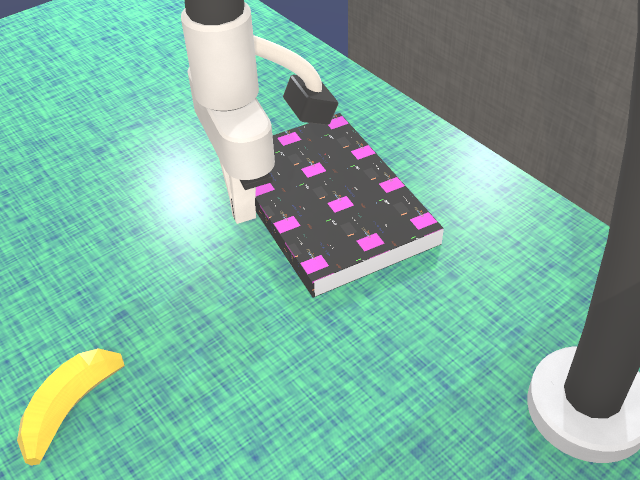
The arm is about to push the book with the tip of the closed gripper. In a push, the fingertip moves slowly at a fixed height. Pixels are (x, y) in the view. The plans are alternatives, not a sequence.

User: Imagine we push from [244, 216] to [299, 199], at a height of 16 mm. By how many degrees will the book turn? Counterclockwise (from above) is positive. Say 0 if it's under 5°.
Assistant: 0

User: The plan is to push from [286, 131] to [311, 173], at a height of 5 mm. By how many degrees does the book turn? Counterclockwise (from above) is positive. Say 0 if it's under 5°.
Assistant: 0

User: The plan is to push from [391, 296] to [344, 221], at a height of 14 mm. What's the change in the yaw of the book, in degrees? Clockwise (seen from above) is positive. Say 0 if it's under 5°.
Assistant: 0

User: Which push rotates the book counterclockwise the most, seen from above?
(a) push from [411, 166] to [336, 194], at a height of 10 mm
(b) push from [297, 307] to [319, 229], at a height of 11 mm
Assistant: (b)

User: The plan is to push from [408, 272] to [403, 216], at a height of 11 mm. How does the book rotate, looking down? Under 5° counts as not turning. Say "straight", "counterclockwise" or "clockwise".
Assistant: counterclockwise

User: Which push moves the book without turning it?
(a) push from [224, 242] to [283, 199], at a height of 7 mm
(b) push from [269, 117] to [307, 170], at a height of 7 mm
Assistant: (b)

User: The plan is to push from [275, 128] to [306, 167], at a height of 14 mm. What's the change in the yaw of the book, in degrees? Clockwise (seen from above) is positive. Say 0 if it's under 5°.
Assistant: 0

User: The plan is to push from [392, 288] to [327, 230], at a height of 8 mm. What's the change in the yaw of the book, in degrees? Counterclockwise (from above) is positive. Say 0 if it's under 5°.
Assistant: -10

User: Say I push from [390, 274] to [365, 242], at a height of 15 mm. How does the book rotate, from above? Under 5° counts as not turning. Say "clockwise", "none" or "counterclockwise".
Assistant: none
